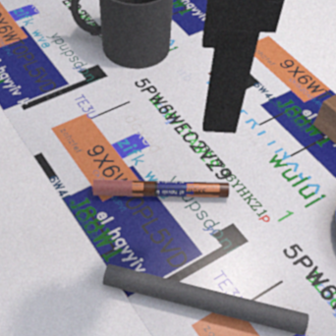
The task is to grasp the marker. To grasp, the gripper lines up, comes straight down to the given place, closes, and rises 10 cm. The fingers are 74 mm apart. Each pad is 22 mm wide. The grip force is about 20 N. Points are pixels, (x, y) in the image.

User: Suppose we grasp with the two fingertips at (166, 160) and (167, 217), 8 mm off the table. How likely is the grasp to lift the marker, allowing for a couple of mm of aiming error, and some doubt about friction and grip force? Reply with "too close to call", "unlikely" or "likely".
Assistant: likely
